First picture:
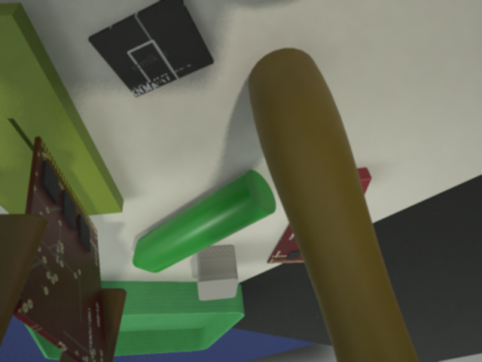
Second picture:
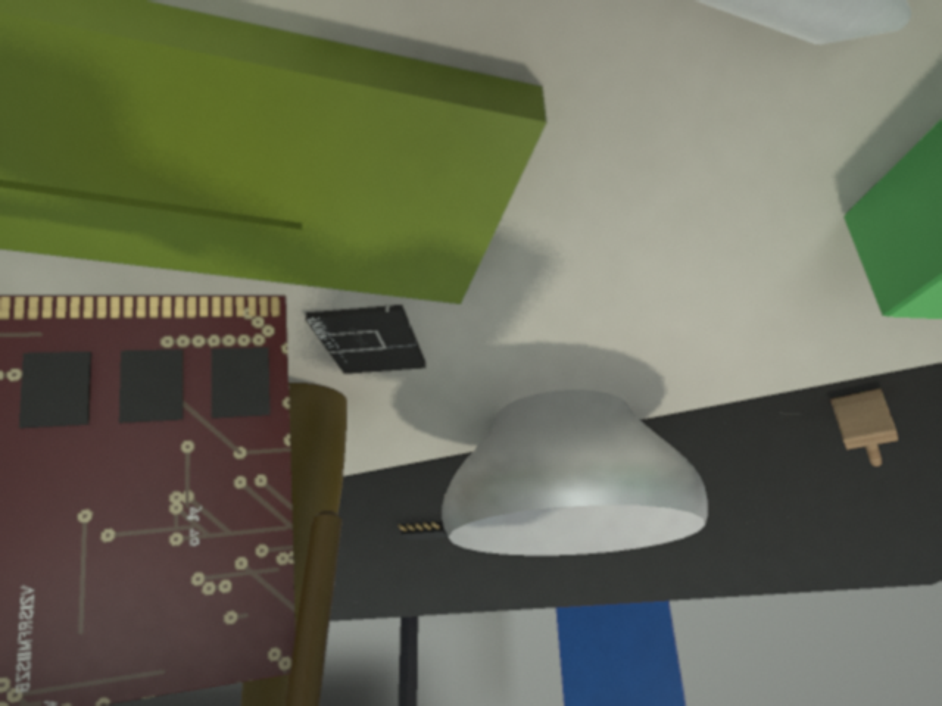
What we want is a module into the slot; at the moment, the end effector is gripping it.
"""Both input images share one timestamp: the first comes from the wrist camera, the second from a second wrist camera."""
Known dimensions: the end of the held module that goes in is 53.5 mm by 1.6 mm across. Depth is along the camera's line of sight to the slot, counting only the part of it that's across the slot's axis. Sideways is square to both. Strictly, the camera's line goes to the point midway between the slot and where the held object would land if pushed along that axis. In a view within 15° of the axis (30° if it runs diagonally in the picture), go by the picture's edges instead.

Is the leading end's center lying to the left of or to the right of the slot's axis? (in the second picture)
right
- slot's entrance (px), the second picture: [135, 202]
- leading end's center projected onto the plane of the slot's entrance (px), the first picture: [76, 168]
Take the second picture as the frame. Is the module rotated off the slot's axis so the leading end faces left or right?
left
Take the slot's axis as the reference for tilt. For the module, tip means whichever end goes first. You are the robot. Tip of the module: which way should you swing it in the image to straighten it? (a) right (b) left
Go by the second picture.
a
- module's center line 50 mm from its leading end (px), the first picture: [71, 303]
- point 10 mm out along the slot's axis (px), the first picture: [41, 187]
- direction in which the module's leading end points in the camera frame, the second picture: [-0.08, -0.98, 0.19]
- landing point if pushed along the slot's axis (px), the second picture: [140, 241]
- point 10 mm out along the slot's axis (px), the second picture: [121, 251]
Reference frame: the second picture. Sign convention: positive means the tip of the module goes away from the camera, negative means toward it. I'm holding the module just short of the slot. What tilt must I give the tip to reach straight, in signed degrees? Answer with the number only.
12
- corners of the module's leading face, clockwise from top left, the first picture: [35, 138], [40, 137], [96, 228], [92, 229]
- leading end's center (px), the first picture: [70, 190]
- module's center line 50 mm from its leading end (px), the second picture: [117, 600]
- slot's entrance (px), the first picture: [47, 168]
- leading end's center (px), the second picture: [124, 296]
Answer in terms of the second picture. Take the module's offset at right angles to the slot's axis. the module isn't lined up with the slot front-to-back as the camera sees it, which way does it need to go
forward, toward the camera
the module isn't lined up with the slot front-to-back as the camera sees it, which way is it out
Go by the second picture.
back, away from the camera
